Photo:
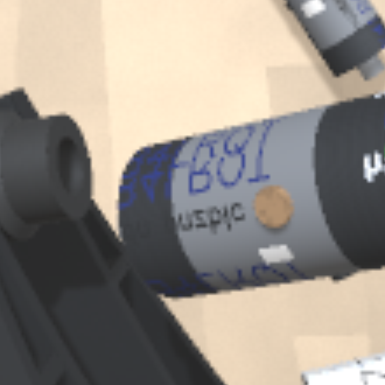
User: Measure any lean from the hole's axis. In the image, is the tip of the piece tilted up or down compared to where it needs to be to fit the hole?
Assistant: down

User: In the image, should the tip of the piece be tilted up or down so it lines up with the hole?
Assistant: up

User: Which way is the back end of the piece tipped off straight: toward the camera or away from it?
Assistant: The back end is tipped toward the camera.

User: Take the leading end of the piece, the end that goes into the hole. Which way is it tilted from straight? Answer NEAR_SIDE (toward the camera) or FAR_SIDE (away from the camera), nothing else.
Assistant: FAR_SIDE

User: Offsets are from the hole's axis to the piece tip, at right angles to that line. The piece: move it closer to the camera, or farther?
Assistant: Closer

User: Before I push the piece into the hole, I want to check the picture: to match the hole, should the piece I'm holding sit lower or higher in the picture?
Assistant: higher
